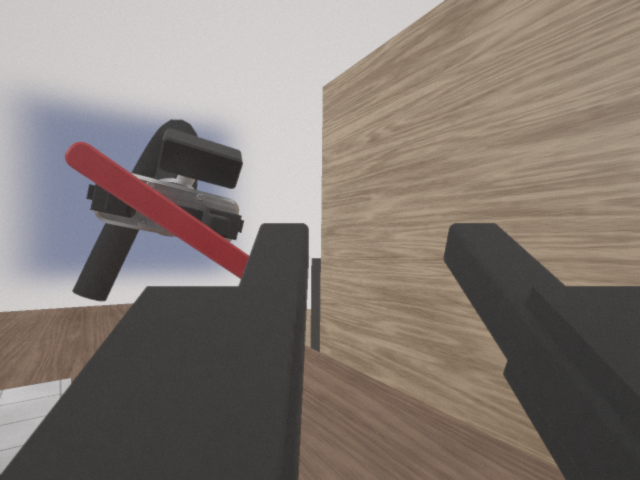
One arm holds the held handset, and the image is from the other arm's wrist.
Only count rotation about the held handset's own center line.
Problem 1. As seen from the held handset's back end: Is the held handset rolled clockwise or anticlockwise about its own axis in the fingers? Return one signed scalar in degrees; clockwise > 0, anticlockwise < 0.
-23.5
